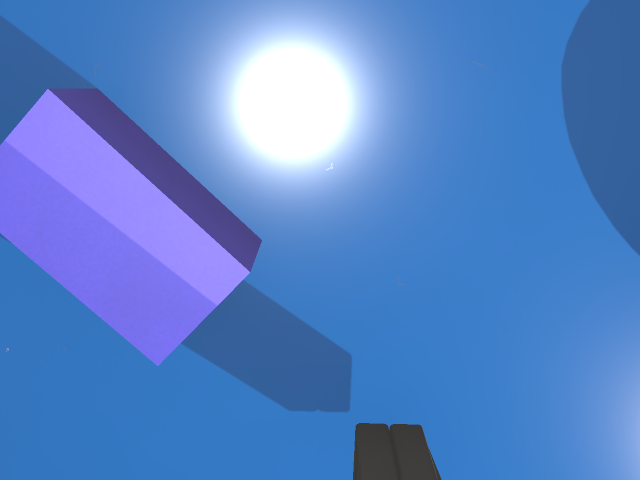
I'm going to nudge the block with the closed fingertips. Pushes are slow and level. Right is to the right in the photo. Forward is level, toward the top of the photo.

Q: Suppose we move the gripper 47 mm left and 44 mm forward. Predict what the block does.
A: It slides along with almost no turn.
